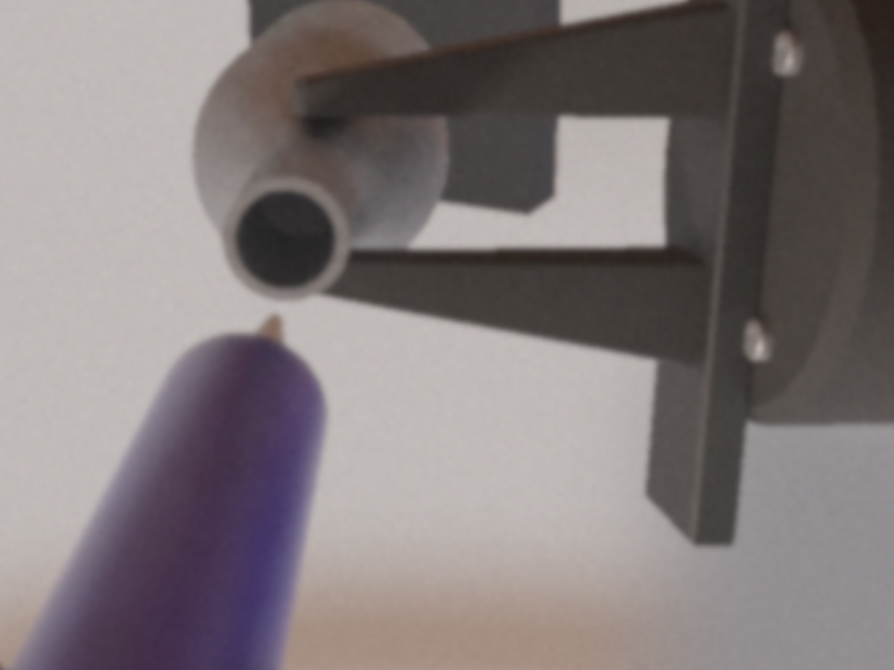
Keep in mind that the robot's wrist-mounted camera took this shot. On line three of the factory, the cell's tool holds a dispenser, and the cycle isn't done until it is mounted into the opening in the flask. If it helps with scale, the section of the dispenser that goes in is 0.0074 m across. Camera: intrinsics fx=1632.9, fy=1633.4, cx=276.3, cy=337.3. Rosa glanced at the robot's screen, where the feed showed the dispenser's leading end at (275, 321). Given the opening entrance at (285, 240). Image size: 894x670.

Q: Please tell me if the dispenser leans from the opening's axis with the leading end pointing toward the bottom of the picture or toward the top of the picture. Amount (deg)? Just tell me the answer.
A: Up, 1°
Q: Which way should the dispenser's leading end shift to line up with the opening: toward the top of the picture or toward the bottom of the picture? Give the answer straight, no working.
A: Up
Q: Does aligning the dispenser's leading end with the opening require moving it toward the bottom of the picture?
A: No
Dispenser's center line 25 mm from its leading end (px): (246, 404)
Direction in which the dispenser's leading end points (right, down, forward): [0.09, -0.27, 0.96]
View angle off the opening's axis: 13°
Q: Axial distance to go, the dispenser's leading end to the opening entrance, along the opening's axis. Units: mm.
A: Hard to tell when looking along the axis: about 4 to 21 mm. A look from the side would settle it.
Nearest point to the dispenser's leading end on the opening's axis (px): (273, 269)
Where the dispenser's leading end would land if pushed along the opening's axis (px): (286, 288)
